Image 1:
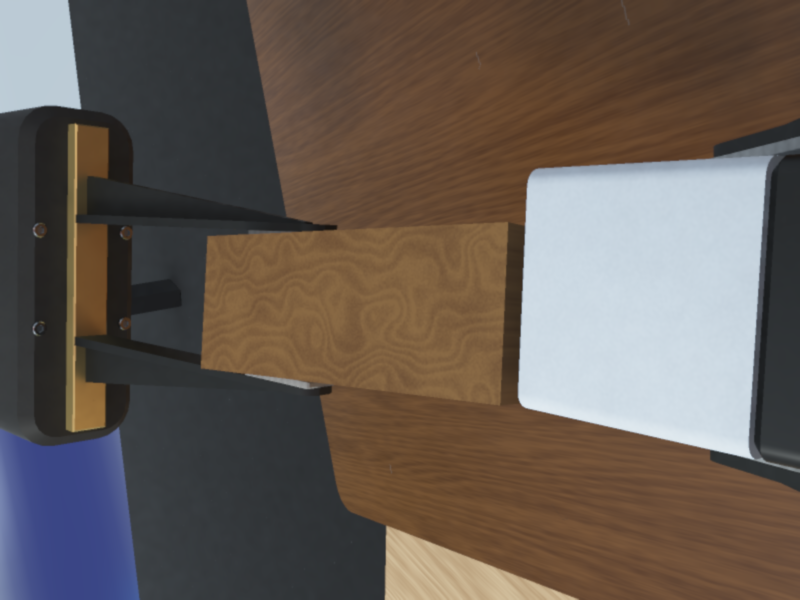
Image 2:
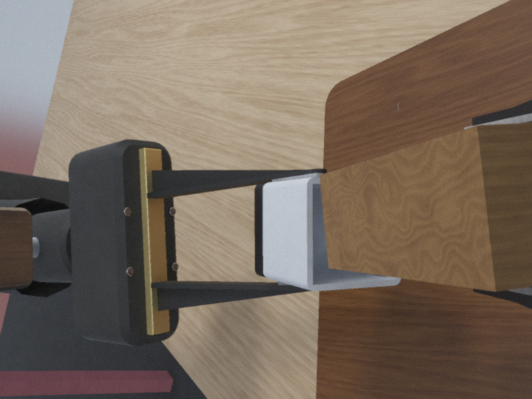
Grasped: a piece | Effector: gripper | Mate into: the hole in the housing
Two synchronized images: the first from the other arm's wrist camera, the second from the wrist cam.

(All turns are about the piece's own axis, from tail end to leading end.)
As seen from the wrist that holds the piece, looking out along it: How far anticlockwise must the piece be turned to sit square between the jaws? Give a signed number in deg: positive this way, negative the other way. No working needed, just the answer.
-4.6
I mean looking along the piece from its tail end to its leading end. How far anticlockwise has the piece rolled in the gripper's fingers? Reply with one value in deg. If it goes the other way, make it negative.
4.6
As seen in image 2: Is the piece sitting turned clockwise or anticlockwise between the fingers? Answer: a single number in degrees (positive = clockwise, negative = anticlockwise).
-4.6
